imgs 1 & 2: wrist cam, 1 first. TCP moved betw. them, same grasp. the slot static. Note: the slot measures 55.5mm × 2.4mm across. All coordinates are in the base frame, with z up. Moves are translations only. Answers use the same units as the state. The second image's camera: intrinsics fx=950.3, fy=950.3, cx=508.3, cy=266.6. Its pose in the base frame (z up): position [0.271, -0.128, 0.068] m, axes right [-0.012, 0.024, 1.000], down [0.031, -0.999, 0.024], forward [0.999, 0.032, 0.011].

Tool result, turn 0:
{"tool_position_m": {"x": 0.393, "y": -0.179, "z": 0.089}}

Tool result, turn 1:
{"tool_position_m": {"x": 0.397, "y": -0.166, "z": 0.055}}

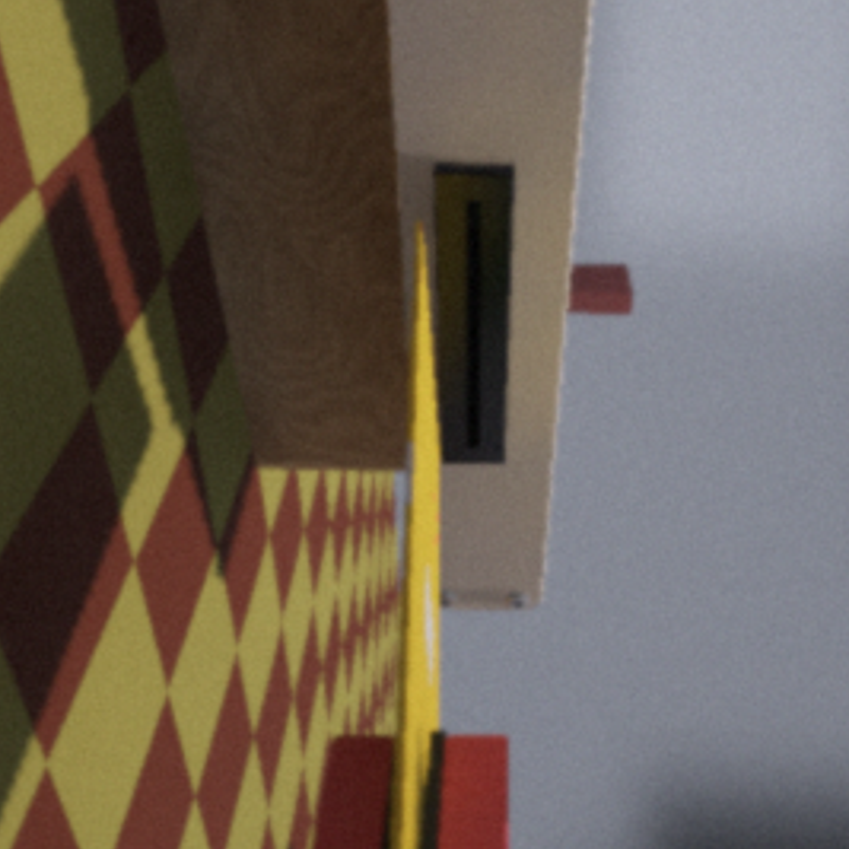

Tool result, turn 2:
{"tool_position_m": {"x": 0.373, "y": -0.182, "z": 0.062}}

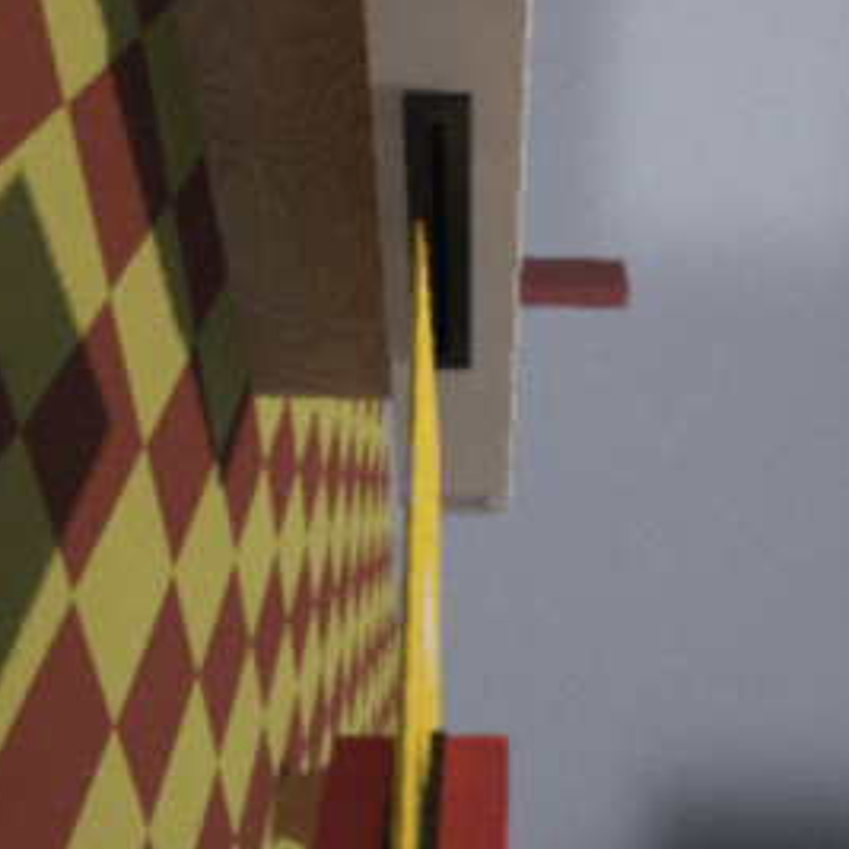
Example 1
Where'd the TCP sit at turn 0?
{"x": 0.393, "y": -0.179, "z": 0.089}
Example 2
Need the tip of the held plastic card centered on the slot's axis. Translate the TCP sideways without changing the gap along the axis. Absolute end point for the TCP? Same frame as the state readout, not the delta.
{"x": 0.376, "y": -0.186, "z": 0.061}
